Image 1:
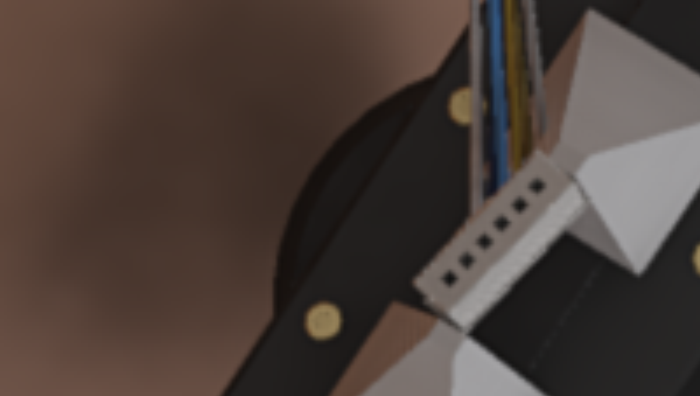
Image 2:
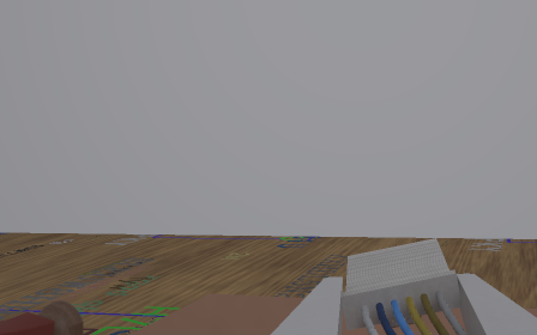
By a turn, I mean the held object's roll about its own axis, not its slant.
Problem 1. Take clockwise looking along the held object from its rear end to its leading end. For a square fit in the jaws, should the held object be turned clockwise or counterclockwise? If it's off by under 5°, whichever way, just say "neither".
Clockwise
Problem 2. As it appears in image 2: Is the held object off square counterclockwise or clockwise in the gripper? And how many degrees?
Counterclockwise, 10°
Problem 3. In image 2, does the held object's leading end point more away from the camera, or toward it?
Away
